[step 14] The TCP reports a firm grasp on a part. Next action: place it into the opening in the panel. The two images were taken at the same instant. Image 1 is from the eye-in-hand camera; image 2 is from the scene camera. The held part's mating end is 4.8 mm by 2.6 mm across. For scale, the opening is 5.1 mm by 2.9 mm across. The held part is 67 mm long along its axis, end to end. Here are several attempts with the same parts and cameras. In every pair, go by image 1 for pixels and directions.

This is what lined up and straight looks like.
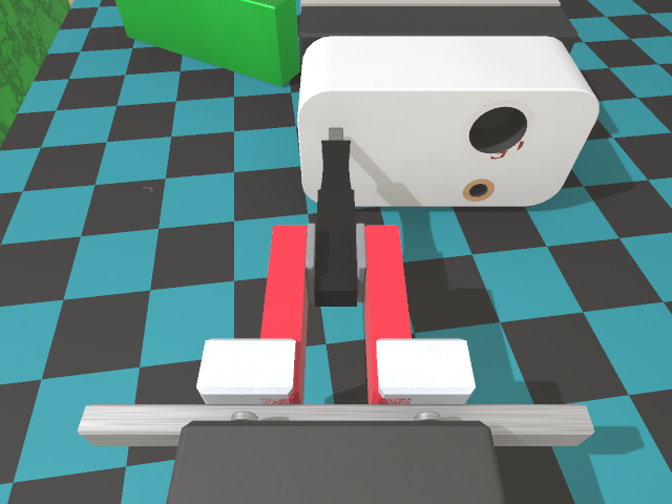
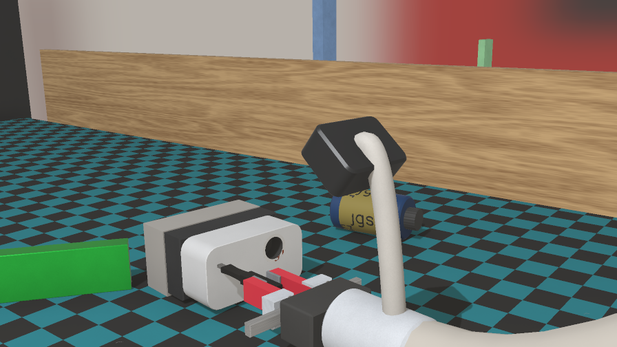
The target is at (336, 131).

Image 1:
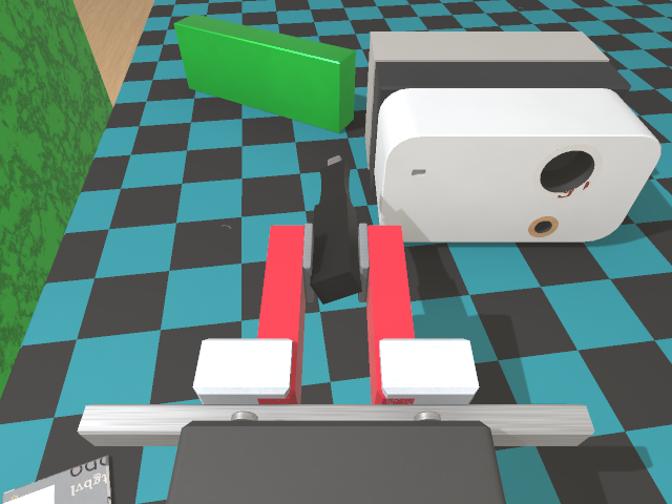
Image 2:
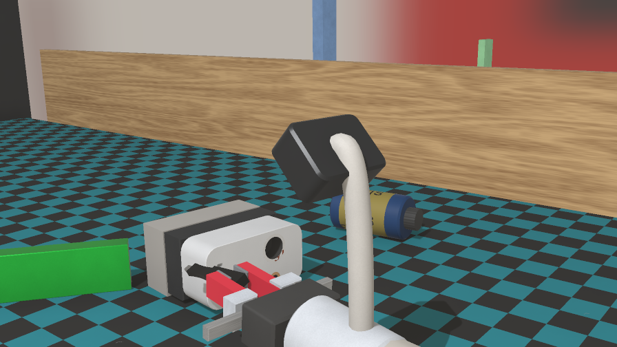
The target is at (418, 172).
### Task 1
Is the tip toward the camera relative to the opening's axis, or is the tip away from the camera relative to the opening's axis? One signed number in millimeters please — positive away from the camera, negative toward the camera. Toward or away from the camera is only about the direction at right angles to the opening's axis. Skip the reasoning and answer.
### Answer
-12.3
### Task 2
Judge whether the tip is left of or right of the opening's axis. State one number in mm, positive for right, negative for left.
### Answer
-29.6
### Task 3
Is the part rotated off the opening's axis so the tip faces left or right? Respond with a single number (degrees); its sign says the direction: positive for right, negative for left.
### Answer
-1
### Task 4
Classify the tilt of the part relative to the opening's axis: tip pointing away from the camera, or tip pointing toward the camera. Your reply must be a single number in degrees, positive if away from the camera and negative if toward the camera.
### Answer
+7
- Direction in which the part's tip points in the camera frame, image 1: [-0.01, -0.62, 0.79]
